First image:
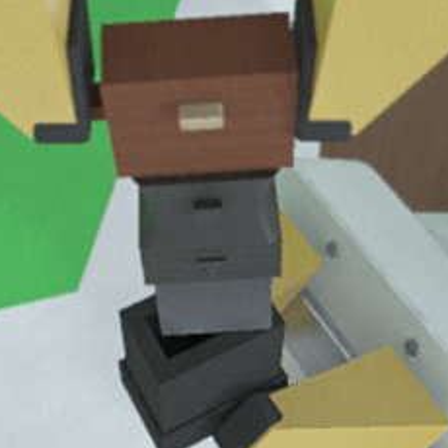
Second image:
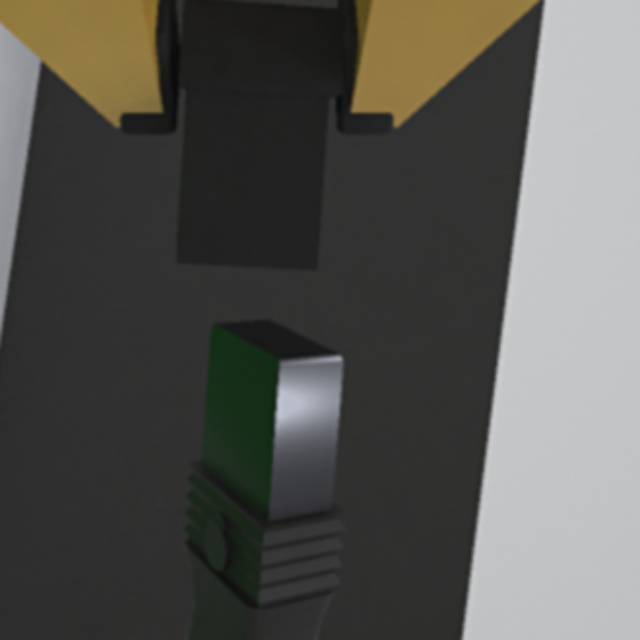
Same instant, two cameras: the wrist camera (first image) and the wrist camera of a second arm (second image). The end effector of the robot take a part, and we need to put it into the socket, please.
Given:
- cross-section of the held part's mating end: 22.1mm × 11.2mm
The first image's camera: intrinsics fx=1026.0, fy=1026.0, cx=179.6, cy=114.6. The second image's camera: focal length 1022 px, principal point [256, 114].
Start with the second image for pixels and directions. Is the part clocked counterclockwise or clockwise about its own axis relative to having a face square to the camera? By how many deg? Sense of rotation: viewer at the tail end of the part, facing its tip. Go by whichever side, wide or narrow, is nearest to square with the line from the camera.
Clockwise, 32°
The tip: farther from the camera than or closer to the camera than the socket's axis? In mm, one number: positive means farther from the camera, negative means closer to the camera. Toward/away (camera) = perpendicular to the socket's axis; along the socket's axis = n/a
0.6
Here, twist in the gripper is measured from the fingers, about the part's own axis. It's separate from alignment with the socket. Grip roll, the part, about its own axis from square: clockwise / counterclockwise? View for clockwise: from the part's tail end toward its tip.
Counterclockwise
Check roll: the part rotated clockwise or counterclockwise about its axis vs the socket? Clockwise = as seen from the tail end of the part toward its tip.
Clockwise
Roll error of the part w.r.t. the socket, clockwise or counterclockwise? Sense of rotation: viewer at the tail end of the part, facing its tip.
Clockwise
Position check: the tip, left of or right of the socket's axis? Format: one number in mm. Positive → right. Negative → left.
6.2
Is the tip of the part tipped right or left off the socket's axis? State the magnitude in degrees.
0°
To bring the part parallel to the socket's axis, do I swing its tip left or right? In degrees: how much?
0°
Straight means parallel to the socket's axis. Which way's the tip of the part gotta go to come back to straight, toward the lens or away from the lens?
Away
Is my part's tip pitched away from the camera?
No.
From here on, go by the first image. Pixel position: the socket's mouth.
[201, 316]
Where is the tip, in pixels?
[215, 308]
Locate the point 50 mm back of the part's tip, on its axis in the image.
[205, 165]
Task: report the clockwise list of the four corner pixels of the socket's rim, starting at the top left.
[144, 317], [233, 275], [259, 315], [167, 360]
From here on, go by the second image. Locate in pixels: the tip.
[274, 338]
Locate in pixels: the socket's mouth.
[240, 250]
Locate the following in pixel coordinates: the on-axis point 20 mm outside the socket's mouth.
[232, 377]
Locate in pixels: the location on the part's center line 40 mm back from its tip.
[256, 585]
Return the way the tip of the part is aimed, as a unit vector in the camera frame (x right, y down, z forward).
[0.07, -1.00, -0.05]
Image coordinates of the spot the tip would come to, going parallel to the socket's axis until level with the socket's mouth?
[280, 252]
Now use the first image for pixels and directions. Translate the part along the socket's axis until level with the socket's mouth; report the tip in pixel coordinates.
[215, 339]
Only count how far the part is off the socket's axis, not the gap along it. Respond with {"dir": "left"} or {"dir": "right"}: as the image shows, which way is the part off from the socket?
{"dir": "right"}
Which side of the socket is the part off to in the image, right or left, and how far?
Right, 2.9 mm
